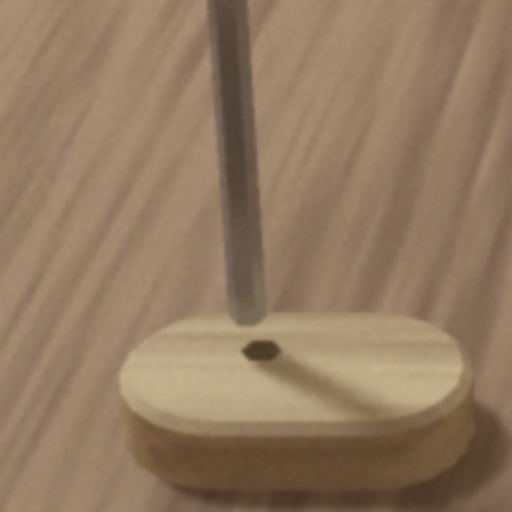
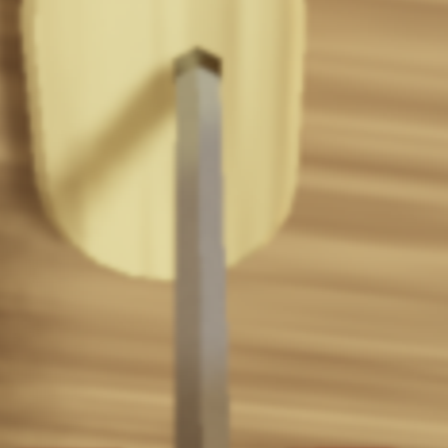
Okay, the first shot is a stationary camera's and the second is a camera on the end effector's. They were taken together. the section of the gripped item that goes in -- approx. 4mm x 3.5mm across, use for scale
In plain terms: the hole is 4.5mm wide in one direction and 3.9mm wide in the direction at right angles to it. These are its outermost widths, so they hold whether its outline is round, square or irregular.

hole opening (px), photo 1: (261, 350)
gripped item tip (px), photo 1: (248, 318)
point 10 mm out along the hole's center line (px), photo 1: (256, 270)
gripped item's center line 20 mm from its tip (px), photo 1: (237, 151)
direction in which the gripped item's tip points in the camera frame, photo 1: [0.04, 0.85, 0.53]
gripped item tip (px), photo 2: (197, 87)
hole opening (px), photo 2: (197, 70)
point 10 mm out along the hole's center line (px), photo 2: (197, 147)
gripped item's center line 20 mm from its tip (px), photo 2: (199, 255)
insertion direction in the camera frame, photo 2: [0.01, -0.78, 0.63]
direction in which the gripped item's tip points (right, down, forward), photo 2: [0.00, -0.78, 0.63]
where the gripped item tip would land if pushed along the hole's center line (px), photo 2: (198, 57)
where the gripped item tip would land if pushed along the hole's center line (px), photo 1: (250, 350)
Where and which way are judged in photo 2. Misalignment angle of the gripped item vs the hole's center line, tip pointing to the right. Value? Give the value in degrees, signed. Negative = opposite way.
-1
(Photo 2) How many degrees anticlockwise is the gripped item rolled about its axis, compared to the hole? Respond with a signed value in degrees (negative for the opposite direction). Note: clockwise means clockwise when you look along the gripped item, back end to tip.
0
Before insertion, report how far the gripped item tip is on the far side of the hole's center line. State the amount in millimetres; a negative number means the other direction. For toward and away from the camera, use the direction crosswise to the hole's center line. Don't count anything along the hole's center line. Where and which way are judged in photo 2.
-1.2
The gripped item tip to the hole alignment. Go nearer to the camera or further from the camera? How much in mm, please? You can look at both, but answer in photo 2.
further, 1.2 mm
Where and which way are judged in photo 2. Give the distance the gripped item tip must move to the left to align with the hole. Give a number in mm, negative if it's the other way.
0.1
